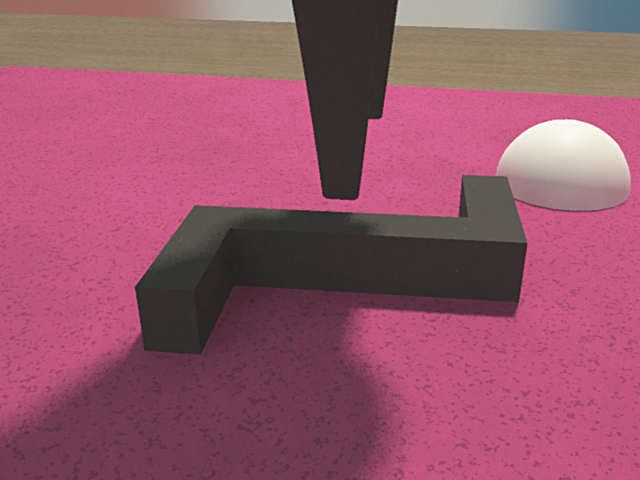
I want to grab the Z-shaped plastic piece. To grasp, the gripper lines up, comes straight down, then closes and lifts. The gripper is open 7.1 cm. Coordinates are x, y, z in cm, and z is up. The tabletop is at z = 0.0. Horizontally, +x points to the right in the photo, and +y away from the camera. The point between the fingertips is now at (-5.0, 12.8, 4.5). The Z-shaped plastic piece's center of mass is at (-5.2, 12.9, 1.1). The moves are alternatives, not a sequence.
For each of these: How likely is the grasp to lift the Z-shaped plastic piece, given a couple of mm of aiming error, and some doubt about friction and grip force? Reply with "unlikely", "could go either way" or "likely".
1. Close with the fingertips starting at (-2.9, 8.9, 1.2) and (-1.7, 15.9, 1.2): likely
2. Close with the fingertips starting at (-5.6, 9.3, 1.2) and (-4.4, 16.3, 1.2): likely
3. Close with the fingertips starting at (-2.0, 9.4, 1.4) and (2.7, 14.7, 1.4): unlikely
